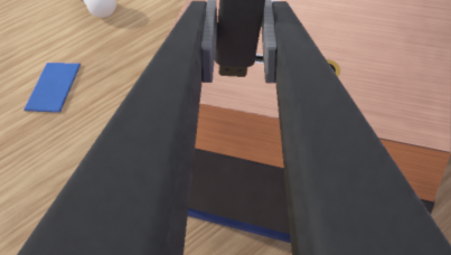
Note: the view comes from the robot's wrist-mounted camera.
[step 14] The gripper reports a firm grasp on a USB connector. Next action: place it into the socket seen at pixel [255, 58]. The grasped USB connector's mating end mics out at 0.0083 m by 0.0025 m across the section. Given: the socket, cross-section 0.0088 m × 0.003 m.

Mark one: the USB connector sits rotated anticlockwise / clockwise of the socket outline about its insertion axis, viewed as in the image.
anticlockwise
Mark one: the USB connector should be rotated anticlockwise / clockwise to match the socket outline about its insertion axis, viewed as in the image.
clockwise
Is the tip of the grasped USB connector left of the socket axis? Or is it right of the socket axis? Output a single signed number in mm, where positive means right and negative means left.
-7.9
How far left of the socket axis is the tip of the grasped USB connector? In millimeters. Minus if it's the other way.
7.9
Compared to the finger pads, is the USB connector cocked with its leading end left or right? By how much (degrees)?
5° left
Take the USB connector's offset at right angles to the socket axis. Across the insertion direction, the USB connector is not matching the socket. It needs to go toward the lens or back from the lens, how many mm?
Back from the lens, 32.0 mm.
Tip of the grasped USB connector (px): (232, 73)
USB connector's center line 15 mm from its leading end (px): (237, 39)
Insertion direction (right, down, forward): [0.09, 0.72, 0.69]
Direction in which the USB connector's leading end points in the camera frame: [-0.09, 0.70, 0.71]
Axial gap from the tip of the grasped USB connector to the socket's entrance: 30.4 mm
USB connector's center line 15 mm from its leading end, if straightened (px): (227, 37)
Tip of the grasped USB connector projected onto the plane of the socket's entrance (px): (241, 133)
